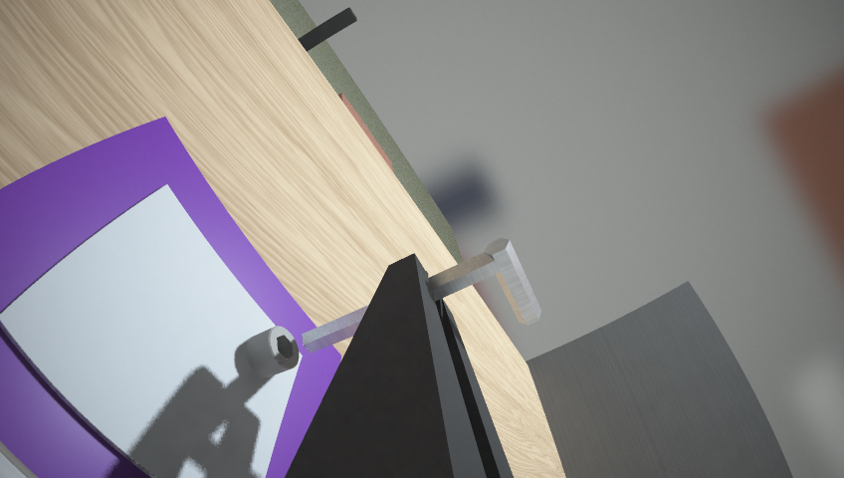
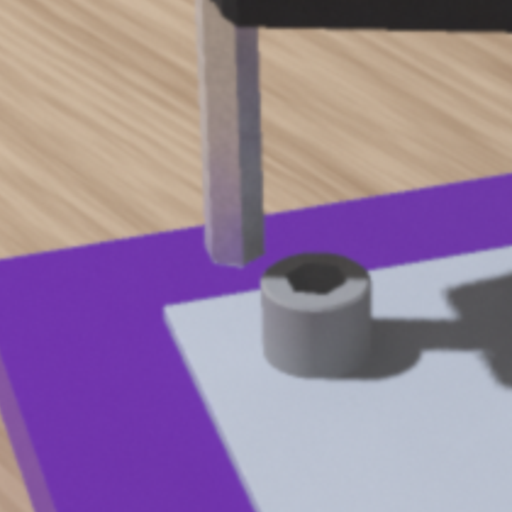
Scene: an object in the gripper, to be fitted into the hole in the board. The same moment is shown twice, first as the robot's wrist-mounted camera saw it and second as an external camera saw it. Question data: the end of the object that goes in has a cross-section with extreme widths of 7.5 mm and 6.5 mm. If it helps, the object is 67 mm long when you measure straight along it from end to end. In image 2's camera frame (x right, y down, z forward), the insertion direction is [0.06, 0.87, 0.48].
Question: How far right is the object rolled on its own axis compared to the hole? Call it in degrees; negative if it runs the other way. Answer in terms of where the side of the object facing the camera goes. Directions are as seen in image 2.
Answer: -1
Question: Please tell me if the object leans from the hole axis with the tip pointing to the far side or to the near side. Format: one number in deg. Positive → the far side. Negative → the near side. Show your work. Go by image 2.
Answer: Tip at (235, 253)
30 mm back along its center line: (227, 31)
If it were straight, that would be at (227, 31)
The difference has a component of 0.0 px to the near side
At about 3.85 px/mm, that's 0.0 / 3.85 = 0.0 mm
Its rear end leans asin(0.0 / 30) = 0° that way
=> 0
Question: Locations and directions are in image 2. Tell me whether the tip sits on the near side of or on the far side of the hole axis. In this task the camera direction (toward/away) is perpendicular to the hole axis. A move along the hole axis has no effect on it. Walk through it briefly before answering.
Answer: Image 2: tip at (235, 253), hole at (315, 278)
Image 1: tip at (308, 342), hole at (285, 346)
Let g be the gap along the axis, d the offset away from image 2's camera, and s the offset to the right in image 2
s ≈ -9.6 mm
In image 2 it looks 3.2 mm out along the axis: 0.85 g + 0.53 d + 0.01 s = 3.2
In image 1 it looks 1.6 mm across the axis (down is positive): 0.97 d + 0.26 s = 1.6
Solving: g = 1.2 mm, d = 4.2 mm
=> far side
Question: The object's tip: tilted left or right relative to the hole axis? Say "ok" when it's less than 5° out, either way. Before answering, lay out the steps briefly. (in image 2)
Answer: Tip at (235, 253)
30 mm back along its center line: (227, 31)
If it were straight, that would be at (227, 31)
The difference has a component of 0.0 px right
At about 8.7 px/mm, that's 0.0 / 8.7 = 0.0 mm
Its rear end leans asin(0.0 / 30) = 0° that way
=> ok
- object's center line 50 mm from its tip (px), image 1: (455, 278)
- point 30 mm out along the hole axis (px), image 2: (311, 54)
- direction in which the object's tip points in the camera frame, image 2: [0.06, 0.87, 0.48]
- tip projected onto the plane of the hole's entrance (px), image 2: (235, 262)
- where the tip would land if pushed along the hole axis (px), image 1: (305, 344)
